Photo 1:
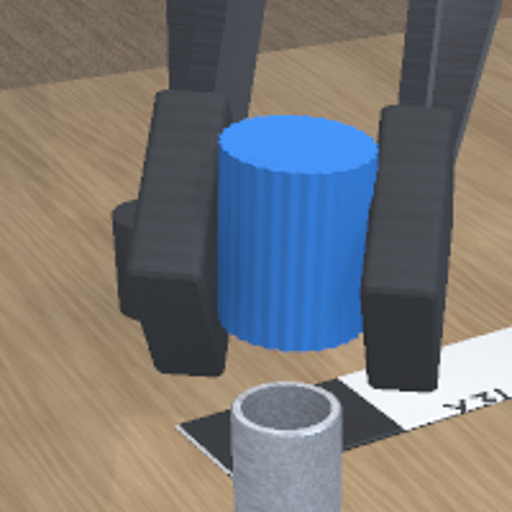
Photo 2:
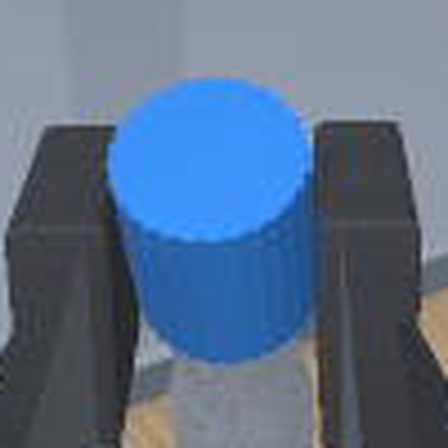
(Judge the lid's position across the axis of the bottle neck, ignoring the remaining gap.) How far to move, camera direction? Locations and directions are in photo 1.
5.7 mm toward the camera.

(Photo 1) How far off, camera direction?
5.7 mm too far from the camera.

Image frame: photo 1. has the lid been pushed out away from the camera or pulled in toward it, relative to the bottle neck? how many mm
pushed out away from the camera, 5.7 mm

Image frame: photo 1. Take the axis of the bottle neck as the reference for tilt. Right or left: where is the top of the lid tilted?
right

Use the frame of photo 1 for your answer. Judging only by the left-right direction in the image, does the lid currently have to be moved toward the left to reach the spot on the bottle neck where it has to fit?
Yes

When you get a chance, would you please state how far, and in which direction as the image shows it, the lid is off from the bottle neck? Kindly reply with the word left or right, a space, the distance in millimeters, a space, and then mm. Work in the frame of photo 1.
right 0.9 mm

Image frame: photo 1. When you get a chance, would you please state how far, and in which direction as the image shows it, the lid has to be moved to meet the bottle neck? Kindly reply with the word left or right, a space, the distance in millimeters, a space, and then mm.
left 0.9 mm
